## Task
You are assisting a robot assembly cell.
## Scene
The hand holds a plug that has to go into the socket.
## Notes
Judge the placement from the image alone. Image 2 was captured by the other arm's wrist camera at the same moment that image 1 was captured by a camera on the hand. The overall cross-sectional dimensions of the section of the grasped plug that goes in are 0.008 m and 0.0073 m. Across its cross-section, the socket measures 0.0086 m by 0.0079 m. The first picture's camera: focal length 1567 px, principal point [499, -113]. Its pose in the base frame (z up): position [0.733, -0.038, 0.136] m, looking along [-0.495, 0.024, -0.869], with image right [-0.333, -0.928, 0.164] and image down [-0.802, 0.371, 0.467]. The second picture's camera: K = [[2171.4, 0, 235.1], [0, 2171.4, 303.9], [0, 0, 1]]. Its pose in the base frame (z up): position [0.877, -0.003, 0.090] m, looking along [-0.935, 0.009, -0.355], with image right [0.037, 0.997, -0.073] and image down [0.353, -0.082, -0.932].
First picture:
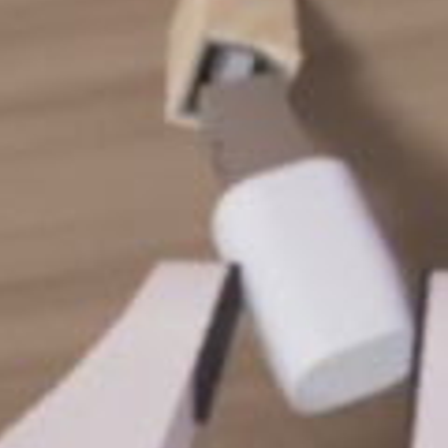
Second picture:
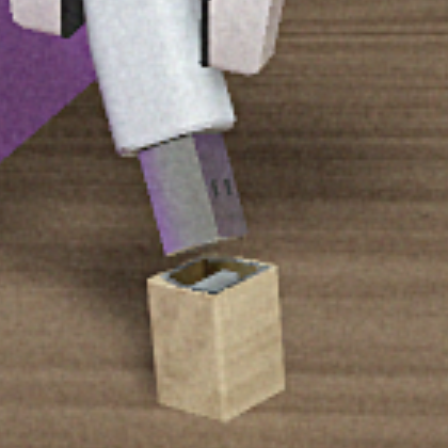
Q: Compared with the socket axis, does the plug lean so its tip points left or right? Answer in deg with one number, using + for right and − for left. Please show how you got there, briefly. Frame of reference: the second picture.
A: Tip at [205, 246]
20 mm back along its center line: [158, 71]
If it were straight, that would be at [191, 70]
The difference has a component of 32.9 px left
At about 9.22 px/mm, that's 32.9 / 9.22 = 3.6 mm
Its back end leans asin(3.6 / 20) = 10° that way, so its tip points right
Final answer: +10

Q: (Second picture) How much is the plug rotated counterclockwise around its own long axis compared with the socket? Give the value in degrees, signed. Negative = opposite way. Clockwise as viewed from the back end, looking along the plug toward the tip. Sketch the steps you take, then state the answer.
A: Across its tip, its midline runs from [176, 254] to [234, 237]
Matched to the socket, that would run from [182, 253] to [228, 238]
So it's rolled about 19° counterclockwise
Final answer: +19

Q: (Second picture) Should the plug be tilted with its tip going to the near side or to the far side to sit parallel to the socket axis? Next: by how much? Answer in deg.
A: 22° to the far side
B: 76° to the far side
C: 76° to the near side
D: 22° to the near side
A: A
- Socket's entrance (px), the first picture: [233, 86]
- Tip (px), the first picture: [236, 101]
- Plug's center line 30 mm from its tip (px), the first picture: [357, 367]
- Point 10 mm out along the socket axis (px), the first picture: [235, 149]
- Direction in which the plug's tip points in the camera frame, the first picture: [-0.44, -0.66, 0.61]
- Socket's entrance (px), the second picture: [211, 273]
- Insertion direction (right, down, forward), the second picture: [0.07, 0.93, 0.36]
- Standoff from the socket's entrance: 3.5 mm
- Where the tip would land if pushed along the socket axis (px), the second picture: [208, 275]
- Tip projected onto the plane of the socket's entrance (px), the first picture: [235, 80]
